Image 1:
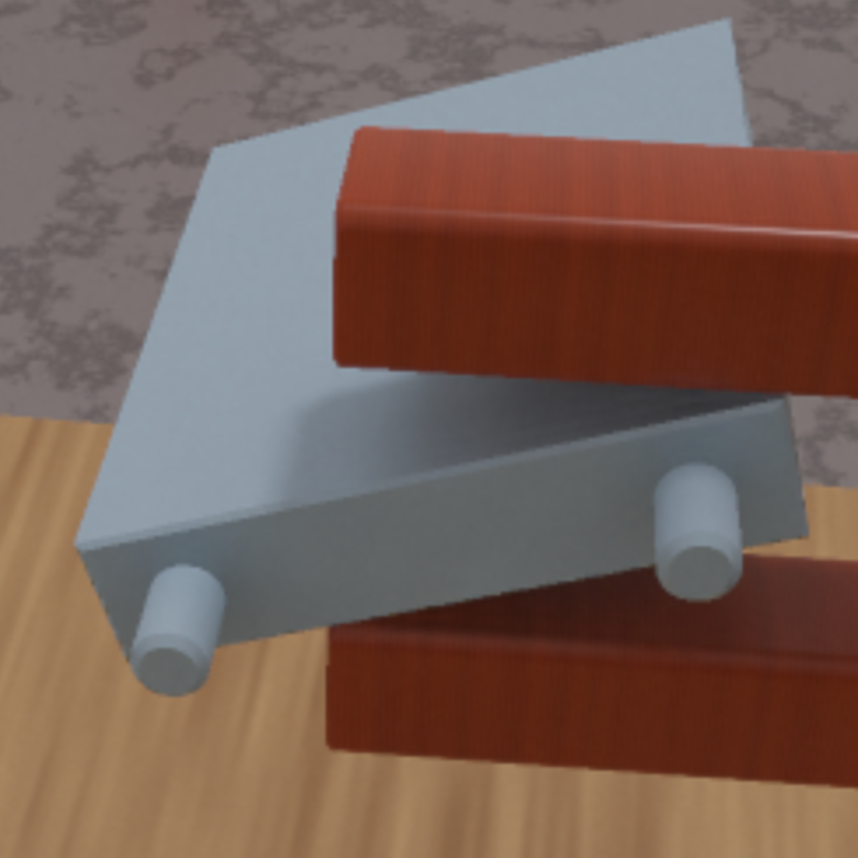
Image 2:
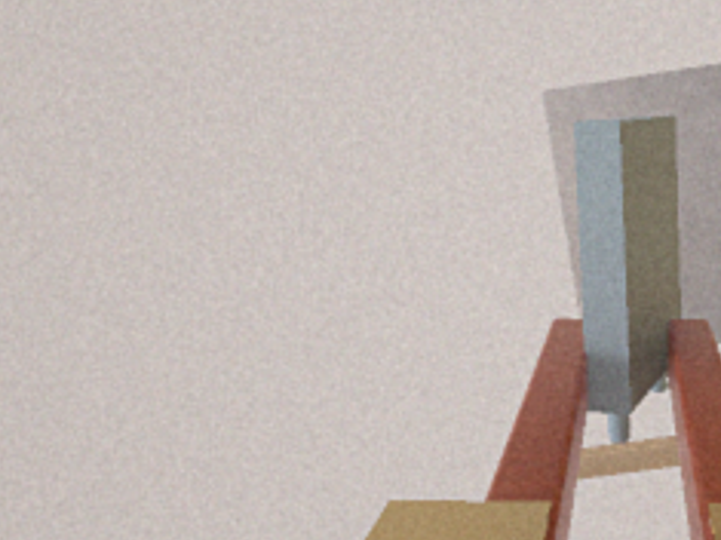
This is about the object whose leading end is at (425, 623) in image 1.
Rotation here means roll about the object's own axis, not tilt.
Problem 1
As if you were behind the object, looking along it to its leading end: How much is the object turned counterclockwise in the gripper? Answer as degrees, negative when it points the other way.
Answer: -17.6
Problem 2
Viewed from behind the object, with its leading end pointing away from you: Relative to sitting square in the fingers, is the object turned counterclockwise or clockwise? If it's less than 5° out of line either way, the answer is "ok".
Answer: clockwise
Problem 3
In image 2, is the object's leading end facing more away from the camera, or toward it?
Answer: away
